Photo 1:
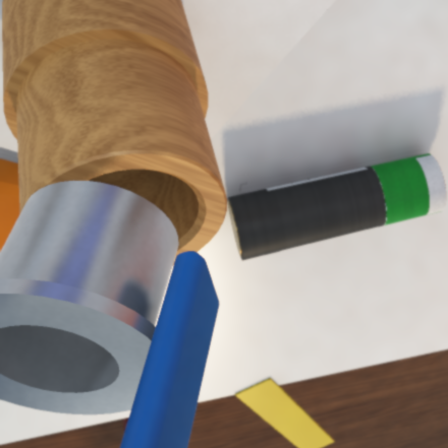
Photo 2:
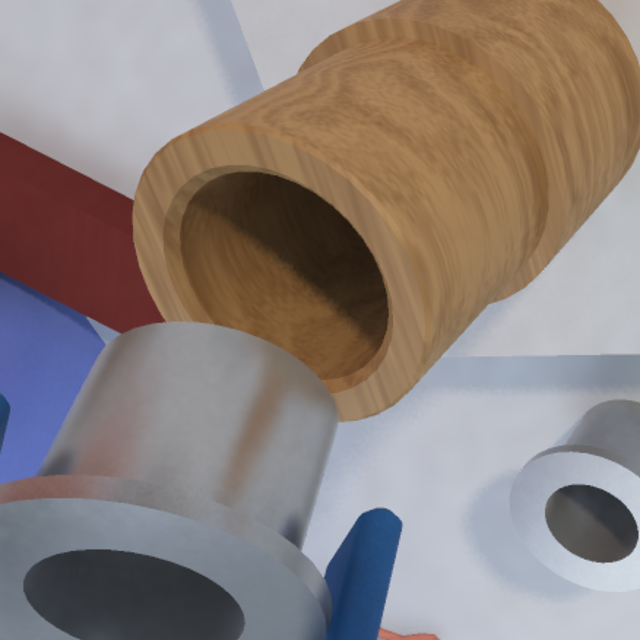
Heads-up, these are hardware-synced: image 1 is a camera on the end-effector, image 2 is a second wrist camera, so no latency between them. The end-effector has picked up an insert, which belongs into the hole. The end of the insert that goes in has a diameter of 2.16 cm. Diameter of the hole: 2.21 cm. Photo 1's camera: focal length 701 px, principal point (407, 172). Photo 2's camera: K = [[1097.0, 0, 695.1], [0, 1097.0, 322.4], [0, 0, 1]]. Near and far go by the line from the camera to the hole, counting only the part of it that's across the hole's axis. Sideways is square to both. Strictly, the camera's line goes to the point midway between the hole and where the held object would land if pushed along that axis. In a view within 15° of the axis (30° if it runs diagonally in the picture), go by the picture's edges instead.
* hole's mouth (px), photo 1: (130, 221)
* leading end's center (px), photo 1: (102, 231)
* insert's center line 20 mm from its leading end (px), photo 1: (54, 353)
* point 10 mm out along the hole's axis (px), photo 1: (138, 269)
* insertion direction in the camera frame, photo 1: [-0.36, -0.71, 0.61]
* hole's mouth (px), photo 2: (276, 285)
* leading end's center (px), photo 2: (218, 404)
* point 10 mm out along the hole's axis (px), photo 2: (207, 339)
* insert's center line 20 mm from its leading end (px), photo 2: (141, 595)
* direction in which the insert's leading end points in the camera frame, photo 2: [0.00, -0.71, 0.71]
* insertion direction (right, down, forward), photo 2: [0.27, -0.49, 0.83]
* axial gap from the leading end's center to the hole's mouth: 8.0 mm
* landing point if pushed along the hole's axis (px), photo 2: (270, 359)
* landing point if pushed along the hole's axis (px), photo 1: (97, 192)
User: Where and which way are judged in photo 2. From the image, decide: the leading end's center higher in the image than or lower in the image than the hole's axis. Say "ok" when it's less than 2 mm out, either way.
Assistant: lower
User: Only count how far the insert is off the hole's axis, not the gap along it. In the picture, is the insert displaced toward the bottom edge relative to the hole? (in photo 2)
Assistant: Yes
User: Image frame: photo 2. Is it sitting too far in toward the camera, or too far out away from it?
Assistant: Too far out away from it
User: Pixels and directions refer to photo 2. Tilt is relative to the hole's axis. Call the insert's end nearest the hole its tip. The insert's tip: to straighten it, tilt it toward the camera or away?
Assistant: Toward, by 3°.
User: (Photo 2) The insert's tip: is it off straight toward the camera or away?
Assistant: Away, by 3°.
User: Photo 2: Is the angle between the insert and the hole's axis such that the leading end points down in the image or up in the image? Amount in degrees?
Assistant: up, 21°
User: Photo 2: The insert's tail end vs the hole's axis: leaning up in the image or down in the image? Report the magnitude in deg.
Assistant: down, 21°
